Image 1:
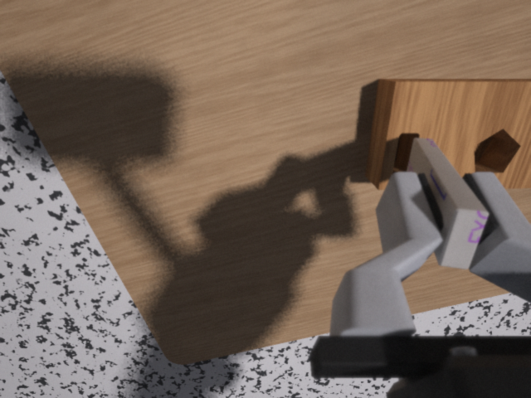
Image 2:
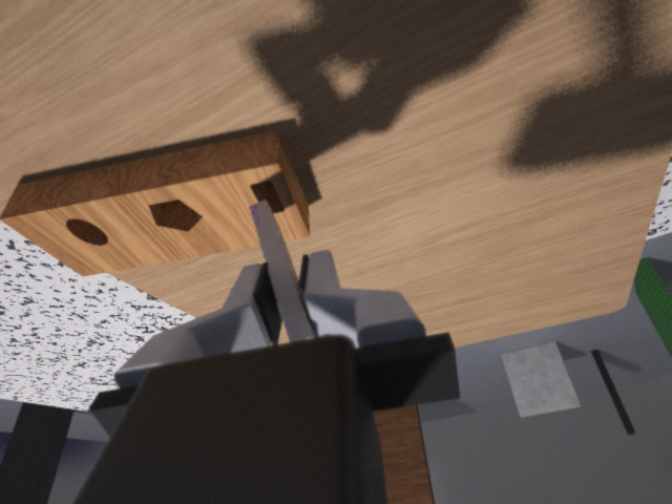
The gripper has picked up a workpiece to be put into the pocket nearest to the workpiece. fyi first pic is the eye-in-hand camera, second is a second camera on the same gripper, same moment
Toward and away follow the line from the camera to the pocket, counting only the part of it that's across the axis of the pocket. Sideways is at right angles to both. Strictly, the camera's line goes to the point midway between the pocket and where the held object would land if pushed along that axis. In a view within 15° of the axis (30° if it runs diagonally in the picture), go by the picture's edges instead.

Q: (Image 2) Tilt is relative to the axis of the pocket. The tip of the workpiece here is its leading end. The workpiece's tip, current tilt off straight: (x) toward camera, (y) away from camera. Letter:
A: y

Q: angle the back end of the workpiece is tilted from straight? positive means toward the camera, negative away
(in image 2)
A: +9°

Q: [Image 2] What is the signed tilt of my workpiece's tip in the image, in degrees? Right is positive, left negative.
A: -14°

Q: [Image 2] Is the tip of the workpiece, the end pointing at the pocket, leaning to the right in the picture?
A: No

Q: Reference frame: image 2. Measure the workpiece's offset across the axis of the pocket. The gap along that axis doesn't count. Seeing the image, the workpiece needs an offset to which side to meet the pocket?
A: The right

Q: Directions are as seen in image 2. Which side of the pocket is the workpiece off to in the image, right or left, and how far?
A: Left, 1.1 mm

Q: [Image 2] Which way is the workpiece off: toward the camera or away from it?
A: Away from the camera, 1.4 mm.

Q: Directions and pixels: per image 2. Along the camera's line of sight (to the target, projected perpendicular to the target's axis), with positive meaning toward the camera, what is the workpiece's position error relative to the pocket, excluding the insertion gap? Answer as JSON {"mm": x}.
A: {"mm": -1.4}
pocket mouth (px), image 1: [405, 154]
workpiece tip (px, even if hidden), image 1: [418, 158]
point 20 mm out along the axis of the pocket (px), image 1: [427, 168]
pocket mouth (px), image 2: [268, 198]
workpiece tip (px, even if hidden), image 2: [264, 216]
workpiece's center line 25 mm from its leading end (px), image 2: [279, 261]
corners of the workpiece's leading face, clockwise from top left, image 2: [250, 206], [264, 199], [278, 226], [264, 232]
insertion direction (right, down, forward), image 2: [-0.07, -0.82, 0.56]
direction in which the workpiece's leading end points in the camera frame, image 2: [-0.33, -0.72, 0.62]
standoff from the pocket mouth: 8.8 mm
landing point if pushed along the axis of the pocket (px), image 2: [265, 200]
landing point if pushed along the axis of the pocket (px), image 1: [409, 152]
